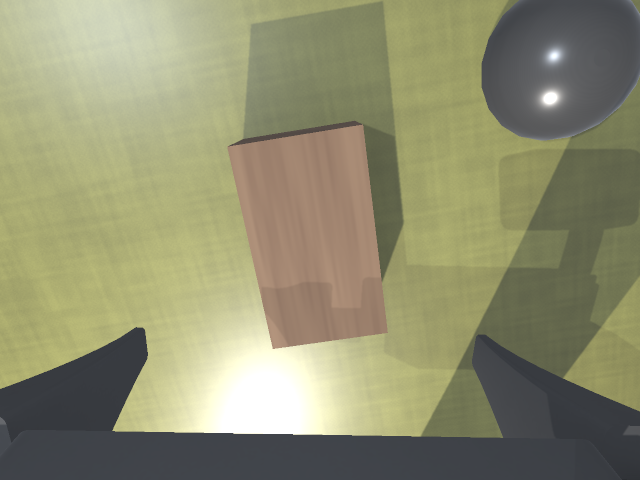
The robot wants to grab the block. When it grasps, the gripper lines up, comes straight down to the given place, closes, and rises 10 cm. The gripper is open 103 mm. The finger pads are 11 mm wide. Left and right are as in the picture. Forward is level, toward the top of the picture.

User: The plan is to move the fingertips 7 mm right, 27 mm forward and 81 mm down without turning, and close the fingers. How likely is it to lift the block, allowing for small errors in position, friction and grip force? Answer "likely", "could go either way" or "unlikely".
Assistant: likely

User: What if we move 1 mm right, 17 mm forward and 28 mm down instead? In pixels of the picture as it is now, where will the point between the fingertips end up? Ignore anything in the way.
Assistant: (314, 263)

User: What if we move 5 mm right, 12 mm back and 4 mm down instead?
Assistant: (326, 368)

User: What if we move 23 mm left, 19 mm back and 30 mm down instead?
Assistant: (256, 344)

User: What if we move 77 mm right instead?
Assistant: (554, 344)

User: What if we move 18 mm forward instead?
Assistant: (310, 295)

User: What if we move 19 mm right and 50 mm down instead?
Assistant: (356, 279)

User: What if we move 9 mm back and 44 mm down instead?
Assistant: (312, 305)
